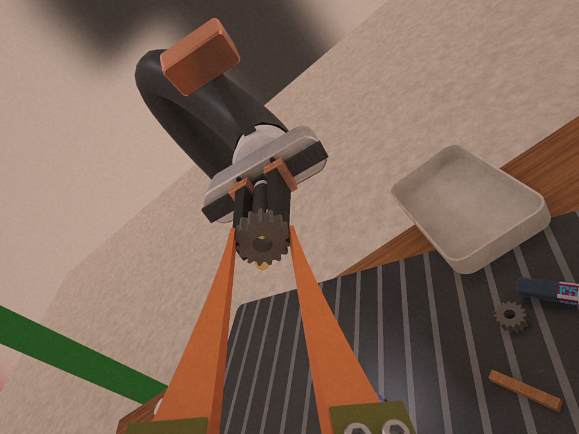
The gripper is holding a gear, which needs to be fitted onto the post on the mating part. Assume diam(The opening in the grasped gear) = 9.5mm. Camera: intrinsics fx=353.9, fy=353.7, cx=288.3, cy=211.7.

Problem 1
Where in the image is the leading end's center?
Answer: (262, 231)

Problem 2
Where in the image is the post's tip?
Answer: (262, 263)

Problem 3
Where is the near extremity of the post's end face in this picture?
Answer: (262, 257)

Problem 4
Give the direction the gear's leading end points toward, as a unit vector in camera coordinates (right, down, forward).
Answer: [-0.07, -0.53, 0.85]

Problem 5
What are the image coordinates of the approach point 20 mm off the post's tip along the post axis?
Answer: (262, 285)

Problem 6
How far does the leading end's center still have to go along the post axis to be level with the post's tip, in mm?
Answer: 3.3 mm

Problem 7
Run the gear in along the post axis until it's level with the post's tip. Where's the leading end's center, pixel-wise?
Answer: (262, 228)

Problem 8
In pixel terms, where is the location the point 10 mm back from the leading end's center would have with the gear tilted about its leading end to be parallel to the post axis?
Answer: (262, 240)

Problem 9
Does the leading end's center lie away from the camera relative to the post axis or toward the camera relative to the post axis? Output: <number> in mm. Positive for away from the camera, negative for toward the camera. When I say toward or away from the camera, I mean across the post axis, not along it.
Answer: -20.9

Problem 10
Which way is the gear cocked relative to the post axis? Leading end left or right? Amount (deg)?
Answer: 0°

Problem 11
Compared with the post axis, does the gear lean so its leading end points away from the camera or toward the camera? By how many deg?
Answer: 9° toward

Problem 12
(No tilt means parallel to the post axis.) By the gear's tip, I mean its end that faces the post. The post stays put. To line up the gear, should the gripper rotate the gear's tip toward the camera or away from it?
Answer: Rotate the tip 9° away from the camera.
